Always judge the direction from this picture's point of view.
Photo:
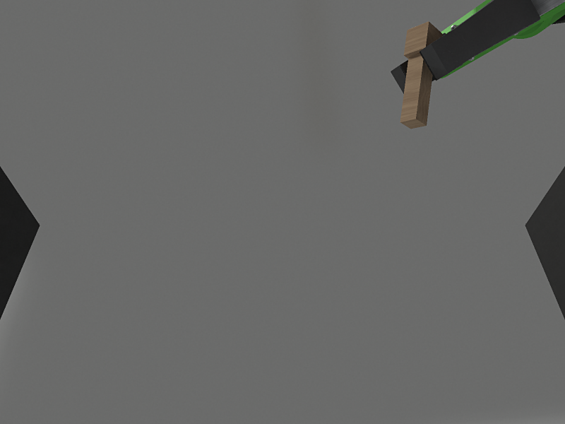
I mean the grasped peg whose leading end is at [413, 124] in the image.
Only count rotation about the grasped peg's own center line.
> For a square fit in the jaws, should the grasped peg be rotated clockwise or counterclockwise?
Counterclockwise
